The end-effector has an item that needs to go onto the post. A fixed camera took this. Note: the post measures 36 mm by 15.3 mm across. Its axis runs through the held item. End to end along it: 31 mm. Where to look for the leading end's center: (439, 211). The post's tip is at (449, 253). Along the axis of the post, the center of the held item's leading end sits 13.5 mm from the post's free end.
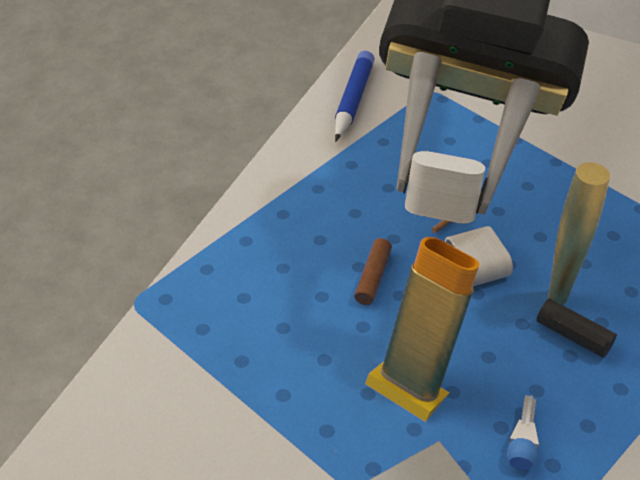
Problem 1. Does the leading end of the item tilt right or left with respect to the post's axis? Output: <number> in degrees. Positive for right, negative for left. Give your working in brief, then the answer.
Leading end at (439, 211)
30 mm back along its center line: (448, 164)
If it were straight, that would be at (453, 166)
The difference has a component of 5.3 px left
At about 1.82 px/mm, that's 5.3 / 1.82 = 2.9 mm
Its tail end leans asin(2.9 / 30) = 6° that way, so its leading end points right
Answer: 6

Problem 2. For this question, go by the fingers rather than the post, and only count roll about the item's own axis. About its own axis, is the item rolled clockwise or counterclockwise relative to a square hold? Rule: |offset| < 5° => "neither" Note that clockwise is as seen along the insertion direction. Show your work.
Across its leading end, its midline runs from (405, 204) to (474, 218)
Square in the fingers, that would run from (405, 204) to (474, 218)
So it's rolled about 0°
Answer: neither

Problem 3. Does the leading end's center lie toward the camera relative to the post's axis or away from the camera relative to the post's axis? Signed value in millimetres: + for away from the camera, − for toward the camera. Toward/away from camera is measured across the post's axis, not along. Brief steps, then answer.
Leading end at (439, 211), post at (449, 253)
Gap along the axis ≈ 13.5 mm
Pushed straight on, it lands at (433, 231)
Its miss has a component of 16.5 px away from the camera
Scale that way ≈ 0.9 px/mm
Offset = 16.5 / 0.9 = 18.3 mm
Answer: 18.3

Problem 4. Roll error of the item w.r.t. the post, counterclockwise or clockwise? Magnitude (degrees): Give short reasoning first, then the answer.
Across its leading end, its midline runs from (405, 204) to (474, 218)
Matched to the post, that would run from (409, 199) to (470, 224)
So it's rolled about 23° counterclockwise
Answer: 23° counterclockwise

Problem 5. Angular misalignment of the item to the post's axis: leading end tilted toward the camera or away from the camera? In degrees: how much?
2° toward

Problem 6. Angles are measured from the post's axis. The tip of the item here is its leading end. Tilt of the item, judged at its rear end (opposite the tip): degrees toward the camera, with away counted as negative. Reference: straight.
-2°

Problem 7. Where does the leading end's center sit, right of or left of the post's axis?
left

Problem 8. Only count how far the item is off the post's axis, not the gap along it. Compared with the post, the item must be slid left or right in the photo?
Right

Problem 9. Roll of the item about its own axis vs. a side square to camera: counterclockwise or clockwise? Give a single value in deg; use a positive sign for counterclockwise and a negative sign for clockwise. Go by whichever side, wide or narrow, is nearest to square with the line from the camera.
-2
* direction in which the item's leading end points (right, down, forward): [-0.10, 0.86, 0.49]
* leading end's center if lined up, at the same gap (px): (456, 233)
